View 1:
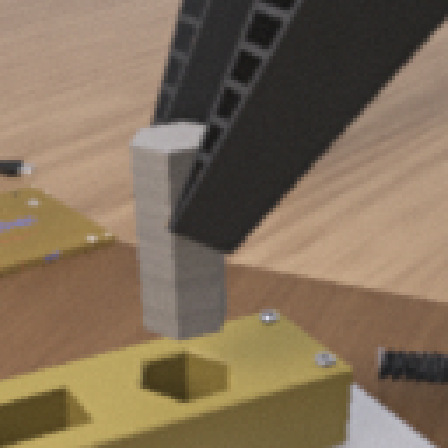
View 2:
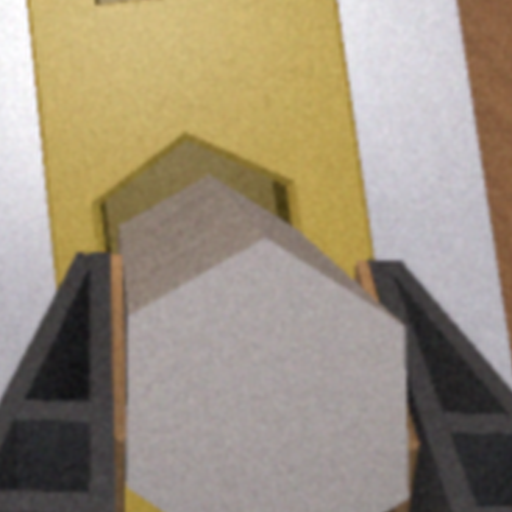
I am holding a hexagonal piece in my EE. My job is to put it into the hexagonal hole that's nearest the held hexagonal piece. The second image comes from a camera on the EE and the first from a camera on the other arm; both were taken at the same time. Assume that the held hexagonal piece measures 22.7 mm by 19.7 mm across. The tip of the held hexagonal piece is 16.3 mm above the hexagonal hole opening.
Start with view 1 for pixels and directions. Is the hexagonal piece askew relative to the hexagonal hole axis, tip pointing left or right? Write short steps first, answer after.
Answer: Tip at (186, 319)
30 mm back along its center line: (180, 212)
If it were straight, that would be at (186, 212)
The difference has a component of 6.2 px left
At about 4.12 px/mm, that's 6.2 / 4.12 = 1.5 mm
Its back end leans asin(1.5 / 30) = 3° that way, so its tip points right
=> Right
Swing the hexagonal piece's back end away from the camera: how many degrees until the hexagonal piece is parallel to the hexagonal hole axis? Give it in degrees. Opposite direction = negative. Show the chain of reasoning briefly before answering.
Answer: If it were straight, the hexagonal piece would be seen about 61° from end-on
It's seen about 62° from end-on
Its back end leans 62 - 61 = 1° away from the camera, so its tip points toward the camera
=> -1
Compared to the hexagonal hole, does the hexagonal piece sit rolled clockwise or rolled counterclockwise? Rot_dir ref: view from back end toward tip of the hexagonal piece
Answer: Clockwise
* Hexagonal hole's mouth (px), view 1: (186, 373)
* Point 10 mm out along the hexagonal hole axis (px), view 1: (186, 341)
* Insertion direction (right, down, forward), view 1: [0.03, 0.87, 0.49]
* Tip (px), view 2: (209, 283)
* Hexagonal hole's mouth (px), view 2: (200, 253)
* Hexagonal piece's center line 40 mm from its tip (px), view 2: (251, 374)
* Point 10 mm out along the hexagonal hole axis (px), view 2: (205, 270)
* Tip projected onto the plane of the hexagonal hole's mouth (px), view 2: (201, 253)
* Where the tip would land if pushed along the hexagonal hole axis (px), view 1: (186, 373)
